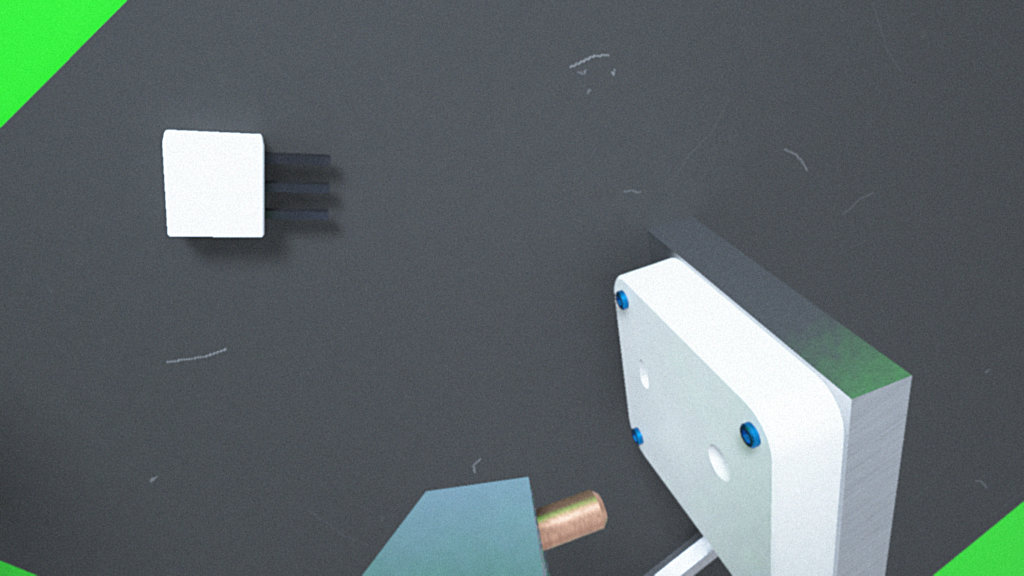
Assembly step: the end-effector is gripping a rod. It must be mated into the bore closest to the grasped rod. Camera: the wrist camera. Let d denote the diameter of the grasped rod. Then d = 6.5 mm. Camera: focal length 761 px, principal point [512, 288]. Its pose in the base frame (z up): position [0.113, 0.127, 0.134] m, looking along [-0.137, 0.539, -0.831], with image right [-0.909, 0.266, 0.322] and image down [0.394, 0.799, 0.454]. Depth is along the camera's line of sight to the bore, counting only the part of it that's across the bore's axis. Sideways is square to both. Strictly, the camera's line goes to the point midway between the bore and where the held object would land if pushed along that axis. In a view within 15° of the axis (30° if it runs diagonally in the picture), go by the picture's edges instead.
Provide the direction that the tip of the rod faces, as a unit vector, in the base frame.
[-0.99, 0.13, 0.01]

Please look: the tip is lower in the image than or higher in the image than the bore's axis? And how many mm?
Higher, 0.4 mm

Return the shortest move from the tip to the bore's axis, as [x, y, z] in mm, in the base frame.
[0.5, 5.1, -3.8]

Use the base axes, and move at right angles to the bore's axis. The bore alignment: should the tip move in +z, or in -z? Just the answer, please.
-z

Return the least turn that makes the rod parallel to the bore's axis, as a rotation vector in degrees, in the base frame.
[0, -1, 1]

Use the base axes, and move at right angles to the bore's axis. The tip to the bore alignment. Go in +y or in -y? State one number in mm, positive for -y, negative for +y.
-5.1

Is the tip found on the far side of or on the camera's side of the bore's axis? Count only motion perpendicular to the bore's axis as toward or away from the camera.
Camera's side

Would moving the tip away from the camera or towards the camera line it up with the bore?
Away
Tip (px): [601, 506]
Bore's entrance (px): [719, 462]
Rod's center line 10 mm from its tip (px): [544, 528]
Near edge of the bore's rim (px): [725, 460]

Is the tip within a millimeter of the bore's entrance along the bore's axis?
No
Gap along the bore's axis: 24.2 mm
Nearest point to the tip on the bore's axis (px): [595, 512]
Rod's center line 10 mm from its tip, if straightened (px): [545, 529]
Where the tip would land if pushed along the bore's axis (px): [730, 455]
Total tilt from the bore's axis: 1 deg
